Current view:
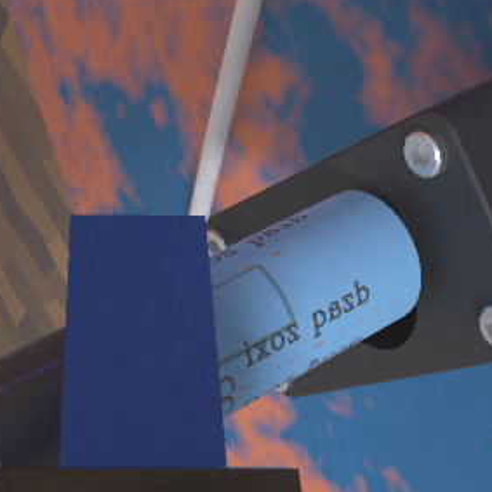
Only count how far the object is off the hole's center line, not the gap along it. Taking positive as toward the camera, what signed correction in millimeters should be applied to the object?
-8.1 mm
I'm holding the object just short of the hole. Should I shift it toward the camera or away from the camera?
I should shift it away from the camera.
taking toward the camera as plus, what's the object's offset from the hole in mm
+8.1 mm
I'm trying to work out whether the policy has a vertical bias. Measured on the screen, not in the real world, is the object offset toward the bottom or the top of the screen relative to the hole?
Top
